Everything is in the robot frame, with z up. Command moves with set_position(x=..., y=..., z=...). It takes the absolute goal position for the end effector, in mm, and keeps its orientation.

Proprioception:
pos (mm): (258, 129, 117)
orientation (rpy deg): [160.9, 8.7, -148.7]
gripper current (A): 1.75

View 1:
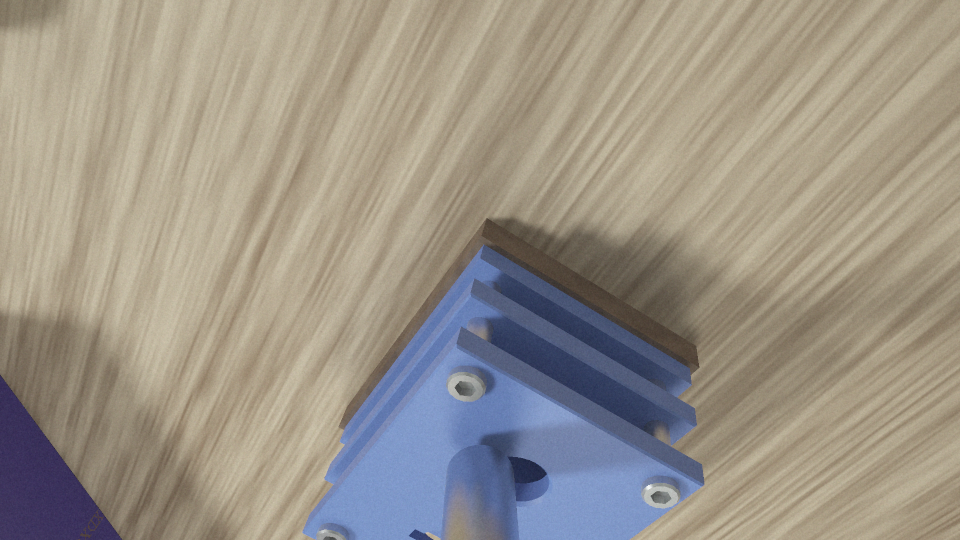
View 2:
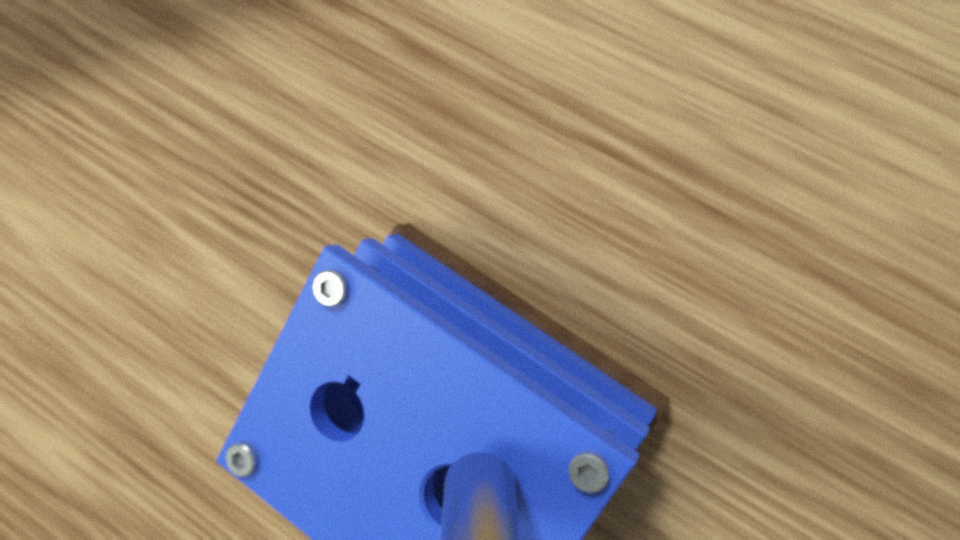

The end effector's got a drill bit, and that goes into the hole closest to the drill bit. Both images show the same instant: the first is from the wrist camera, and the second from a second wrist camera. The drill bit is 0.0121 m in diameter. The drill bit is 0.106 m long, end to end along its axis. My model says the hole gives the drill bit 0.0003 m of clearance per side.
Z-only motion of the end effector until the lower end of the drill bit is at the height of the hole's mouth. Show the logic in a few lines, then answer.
Now at (258, 129, 117)
Move by (0, 0, -4)
x: 258 + 0 = 258
y: 129 + 0 = 129
z: 117 - 4 = 113
So: set_position(x=258, y=129, z=113)
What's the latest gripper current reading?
1.75 A
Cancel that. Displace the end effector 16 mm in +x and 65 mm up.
set_position(x=274, y=129, z=182)
